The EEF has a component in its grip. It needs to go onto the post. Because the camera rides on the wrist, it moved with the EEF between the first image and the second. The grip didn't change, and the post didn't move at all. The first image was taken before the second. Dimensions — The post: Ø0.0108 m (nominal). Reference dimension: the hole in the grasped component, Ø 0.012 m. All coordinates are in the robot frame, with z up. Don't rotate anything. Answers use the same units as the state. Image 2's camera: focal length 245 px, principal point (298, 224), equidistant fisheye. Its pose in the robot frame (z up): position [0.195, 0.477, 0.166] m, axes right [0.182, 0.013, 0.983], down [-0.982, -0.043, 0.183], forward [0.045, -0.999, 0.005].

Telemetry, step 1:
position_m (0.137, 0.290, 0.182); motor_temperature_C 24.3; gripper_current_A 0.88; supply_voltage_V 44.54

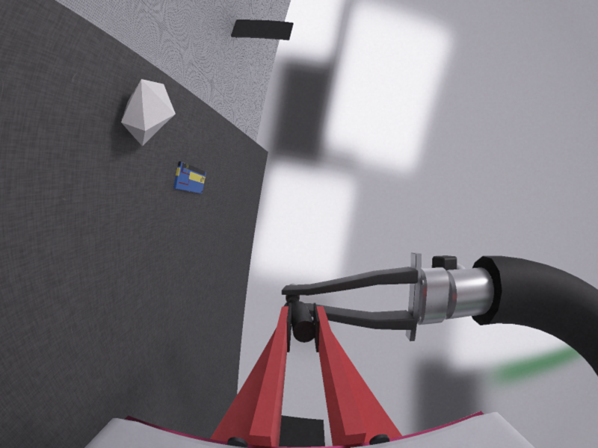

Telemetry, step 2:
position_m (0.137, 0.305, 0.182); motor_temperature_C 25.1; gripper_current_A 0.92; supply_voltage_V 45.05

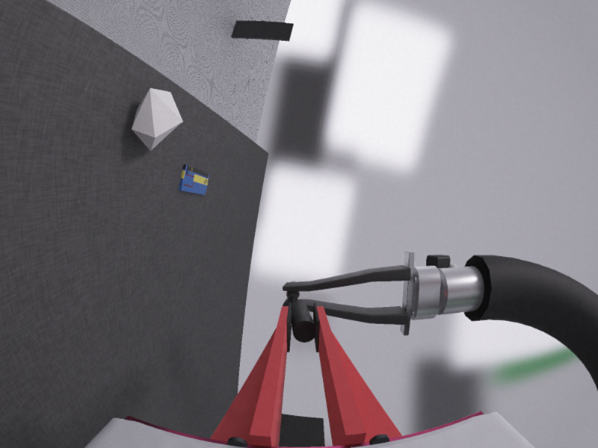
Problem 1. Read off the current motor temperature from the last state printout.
25.1 C

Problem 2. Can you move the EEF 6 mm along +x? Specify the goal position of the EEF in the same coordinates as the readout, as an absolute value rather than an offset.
(0.143, 0.305, 0.182)
